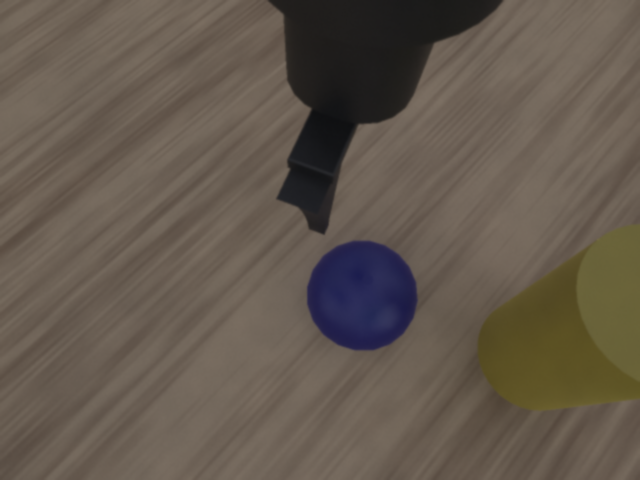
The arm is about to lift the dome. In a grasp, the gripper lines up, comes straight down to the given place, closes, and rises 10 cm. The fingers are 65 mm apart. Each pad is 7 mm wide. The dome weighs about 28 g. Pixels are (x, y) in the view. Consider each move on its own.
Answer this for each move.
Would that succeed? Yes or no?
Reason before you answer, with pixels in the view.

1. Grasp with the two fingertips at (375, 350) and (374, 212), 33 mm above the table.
Way in: clear.
Between the pads: nothing. They close 5 mm short of it.
Answer: No

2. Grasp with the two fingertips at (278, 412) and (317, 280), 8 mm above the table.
Way in: a finger hits the dome at (323, 274).
Answer: No
